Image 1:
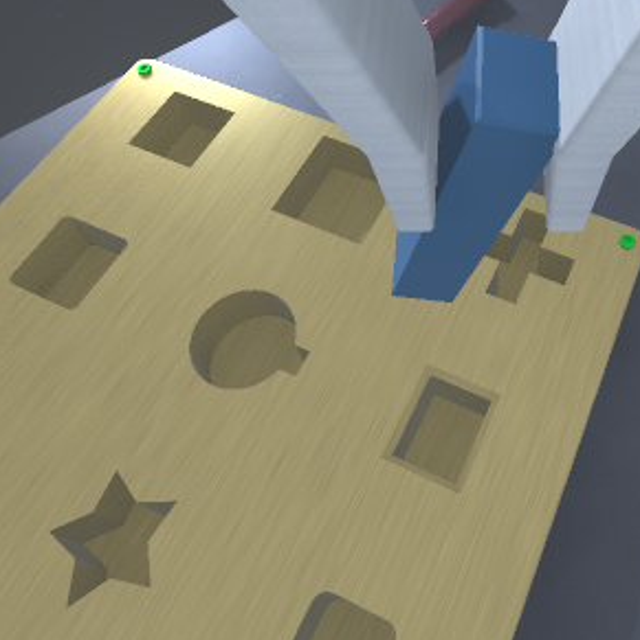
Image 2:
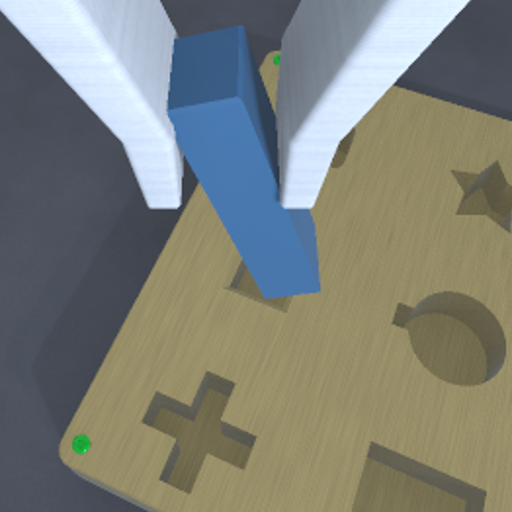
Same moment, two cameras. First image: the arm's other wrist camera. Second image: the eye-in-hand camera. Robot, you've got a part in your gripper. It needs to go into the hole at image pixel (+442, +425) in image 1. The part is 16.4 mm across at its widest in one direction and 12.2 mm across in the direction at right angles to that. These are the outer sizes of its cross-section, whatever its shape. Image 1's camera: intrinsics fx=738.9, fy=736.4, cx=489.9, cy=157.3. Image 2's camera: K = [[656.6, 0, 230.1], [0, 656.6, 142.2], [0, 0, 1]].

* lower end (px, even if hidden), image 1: (423, 262)
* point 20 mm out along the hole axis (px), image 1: (437, 398)
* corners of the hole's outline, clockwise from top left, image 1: (430, 372), (491, 398), (455, 483), (391, 453)
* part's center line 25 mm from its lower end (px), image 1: (453, 206)
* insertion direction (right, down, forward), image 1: [0.00, 0.58, 0.81]
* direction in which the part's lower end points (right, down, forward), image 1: [-0.28, 0.51, 0.81]
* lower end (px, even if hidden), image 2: (291, 262)
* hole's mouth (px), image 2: (268, 264)
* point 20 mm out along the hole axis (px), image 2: (272, 232)
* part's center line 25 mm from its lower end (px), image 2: (264, 202)
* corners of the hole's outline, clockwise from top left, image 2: (255, 225), (306, 244), (282, 305), (229, 284)
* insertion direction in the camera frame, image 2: [0.00, 0.58, 0.81]
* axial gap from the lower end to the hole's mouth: 43.9 mm
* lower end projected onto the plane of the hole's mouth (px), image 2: (279, 331)
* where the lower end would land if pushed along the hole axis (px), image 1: (436, 343)
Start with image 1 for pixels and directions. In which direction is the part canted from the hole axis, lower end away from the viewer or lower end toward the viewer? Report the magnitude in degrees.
7 deg away
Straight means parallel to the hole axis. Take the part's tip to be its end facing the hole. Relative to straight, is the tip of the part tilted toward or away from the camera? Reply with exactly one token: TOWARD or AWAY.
AWAY
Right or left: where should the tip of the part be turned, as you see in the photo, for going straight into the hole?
right
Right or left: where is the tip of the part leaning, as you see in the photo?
left
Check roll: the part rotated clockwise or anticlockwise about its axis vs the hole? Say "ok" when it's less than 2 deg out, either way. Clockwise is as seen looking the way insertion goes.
anticlockwise
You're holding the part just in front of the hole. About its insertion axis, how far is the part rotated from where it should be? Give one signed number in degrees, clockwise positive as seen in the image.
-23°
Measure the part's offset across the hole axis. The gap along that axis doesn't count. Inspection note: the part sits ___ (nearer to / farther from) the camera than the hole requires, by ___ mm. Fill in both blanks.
Farther from, 20.2 mm
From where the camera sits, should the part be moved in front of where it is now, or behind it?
in front
